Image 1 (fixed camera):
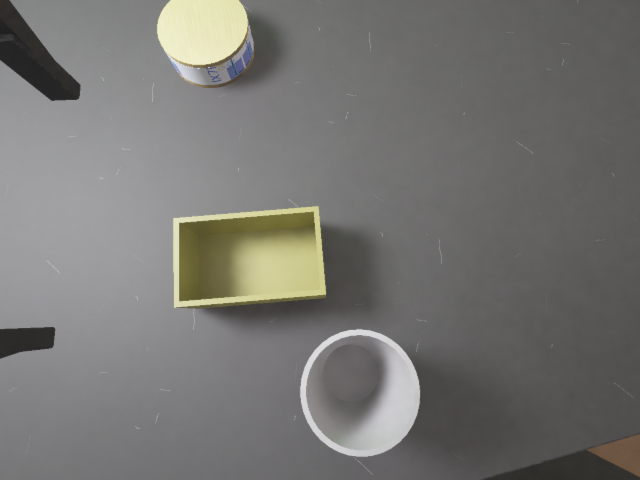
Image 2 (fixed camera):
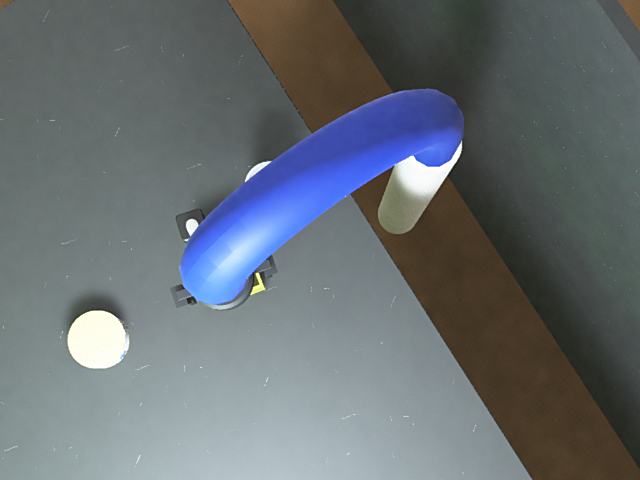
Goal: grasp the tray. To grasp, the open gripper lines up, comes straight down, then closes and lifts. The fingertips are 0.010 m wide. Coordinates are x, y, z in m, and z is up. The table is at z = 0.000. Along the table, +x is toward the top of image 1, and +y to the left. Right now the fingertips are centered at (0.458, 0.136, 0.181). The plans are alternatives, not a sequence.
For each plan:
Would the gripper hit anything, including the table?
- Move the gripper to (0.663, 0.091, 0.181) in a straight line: No
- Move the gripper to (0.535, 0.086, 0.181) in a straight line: No
